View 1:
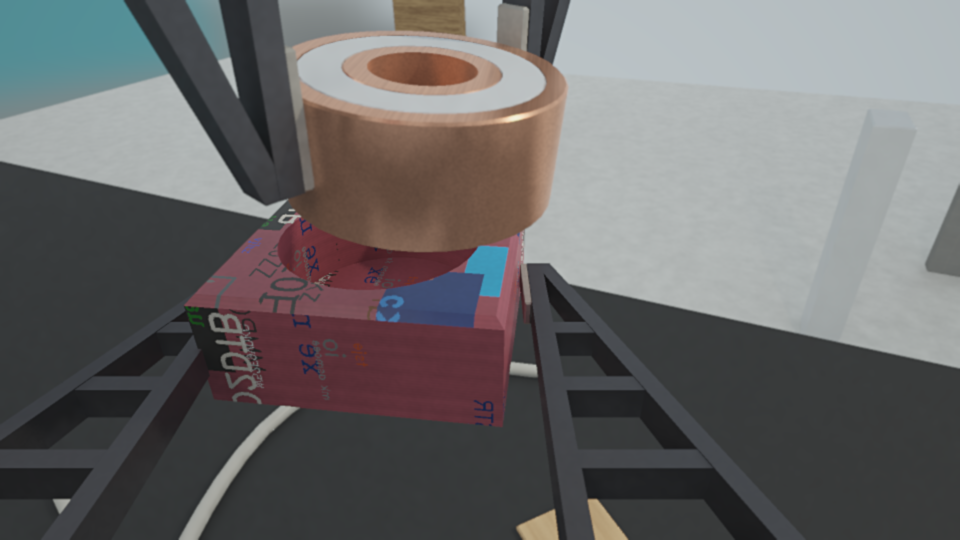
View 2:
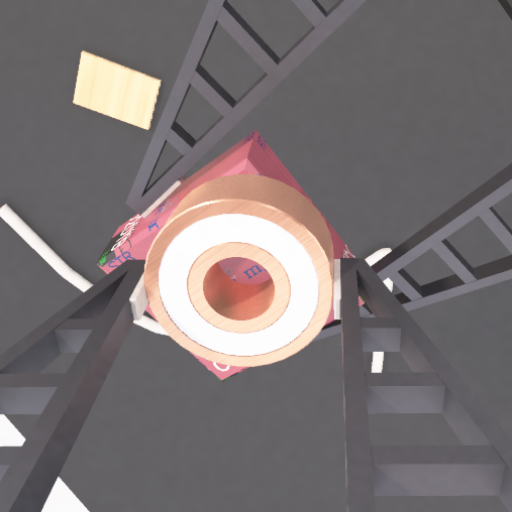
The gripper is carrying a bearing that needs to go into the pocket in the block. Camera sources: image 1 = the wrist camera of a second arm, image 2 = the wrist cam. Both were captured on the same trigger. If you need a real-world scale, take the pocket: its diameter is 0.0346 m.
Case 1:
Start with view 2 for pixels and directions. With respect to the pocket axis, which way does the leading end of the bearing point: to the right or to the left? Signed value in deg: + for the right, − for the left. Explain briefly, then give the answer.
Leading end at (249, 256)
10 mm back along its center line: (242, 278)
If it were straight, that would be at (242, 283)
The difference has a component of 1.7 px to the left
At about 5.39 px/mm, that's 1.7 / 5.39 = 0.3 mm
Its back end leans asin(0.3 / 10) = 2° that way, so its leading end points to the right
So: 2
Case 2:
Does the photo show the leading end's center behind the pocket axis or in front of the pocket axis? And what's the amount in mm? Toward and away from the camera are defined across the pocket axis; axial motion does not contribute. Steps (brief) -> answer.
View 2: leading end at (249, 256), pocket at (235, 284)
View 1: leading end at (420, 179), pocket at (381, 235)
Let g be the gap along the axis, d the offset away from view 2's camera, and s the offset to the right in view 2
s ≈ 1.5 mm
In view 2 it looks -6.3 mm out along the axis: 0.57 g + 0.82 d - 0.01 s = -6.3
In view 1 it looks 6.8 mm out along the axis: 0.89 g + 0.43 d - 0.17 s = 6.8
Solving: g = 17.5 mm, d = -19.8 mm
So: in front, 19.8 mm
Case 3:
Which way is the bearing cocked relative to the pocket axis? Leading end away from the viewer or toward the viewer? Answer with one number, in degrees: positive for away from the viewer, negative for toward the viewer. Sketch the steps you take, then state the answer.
If it were straight, the bearing would be seen about 32° from end-on
It's seen about 26° from end-on
Its back end leans 32 - 26 = 6° toward the viewer, so its leading end points away from the viewer
So: 6
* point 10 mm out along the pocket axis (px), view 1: (375, 180)
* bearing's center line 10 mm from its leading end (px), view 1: (422, 105)
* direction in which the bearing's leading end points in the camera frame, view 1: [-0.08, 0.81, 0.58]
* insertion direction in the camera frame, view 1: [0.00, 0.85, 0.52]
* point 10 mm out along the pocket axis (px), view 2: (229, 308)
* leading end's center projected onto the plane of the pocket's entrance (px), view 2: (257, 216)
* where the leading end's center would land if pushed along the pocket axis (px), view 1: (427, 290)
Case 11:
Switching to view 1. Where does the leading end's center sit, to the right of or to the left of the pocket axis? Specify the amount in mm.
right, 6.5 mm
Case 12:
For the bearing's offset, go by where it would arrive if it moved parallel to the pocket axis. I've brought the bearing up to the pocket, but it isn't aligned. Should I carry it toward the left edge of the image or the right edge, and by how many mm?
The left edge, 6.5 mm
